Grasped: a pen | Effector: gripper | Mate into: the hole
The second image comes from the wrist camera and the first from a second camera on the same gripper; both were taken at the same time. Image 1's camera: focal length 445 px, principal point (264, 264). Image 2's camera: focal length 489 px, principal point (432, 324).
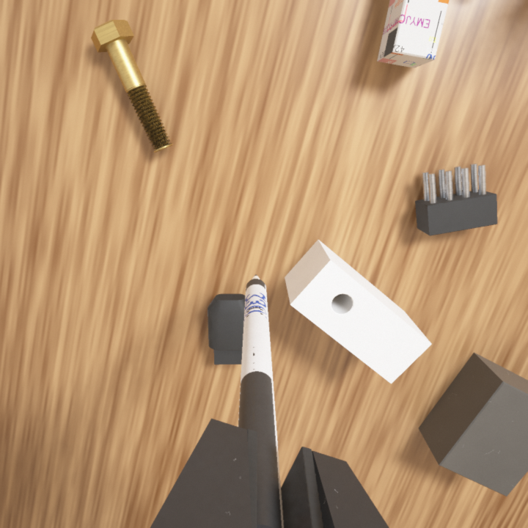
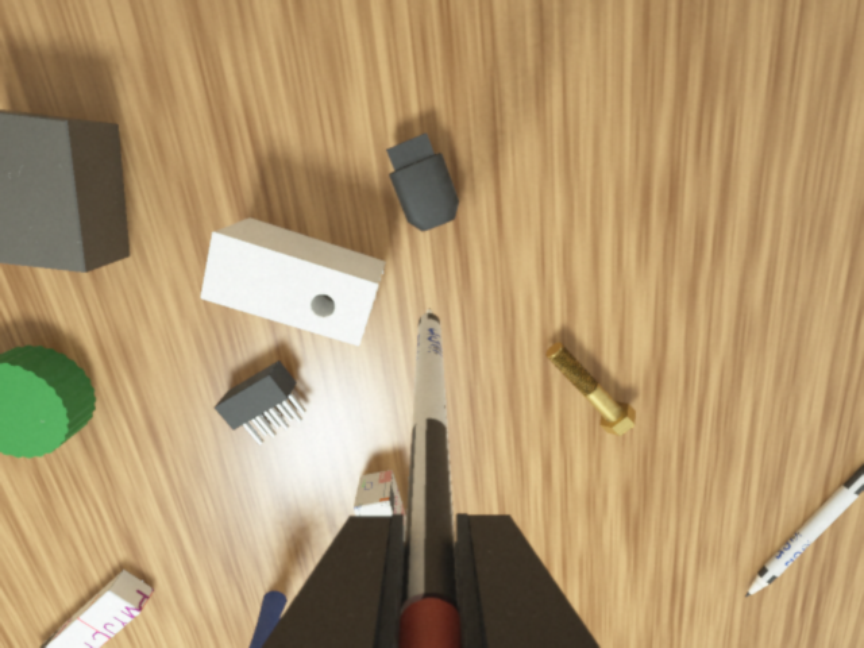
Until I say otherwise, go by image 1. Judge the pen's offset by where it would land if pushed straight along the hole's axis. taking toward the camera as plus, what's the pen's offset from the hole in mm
+25.7 mm

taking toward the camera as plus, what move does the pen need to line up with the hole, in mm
-25.7 mm
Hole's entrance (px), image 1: (342, 304)
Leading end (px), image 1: (255, 275)
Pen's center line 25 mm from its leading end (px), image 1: (256, 295)
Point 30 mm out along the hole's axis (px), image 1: (356, 333)
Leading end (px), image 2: (429, 309)
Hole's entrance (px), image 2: (322, 305)
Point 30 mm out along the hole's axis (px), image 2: (304, 332)
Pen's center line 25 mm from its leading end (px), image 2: (429, 332)
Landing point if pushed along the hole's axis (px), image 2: (429, 305)
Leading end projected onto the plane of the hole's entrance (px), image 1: (255, 272)

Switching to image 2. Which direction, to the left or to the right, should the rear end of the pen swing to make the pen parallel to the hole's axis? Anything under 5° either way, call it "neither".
neither
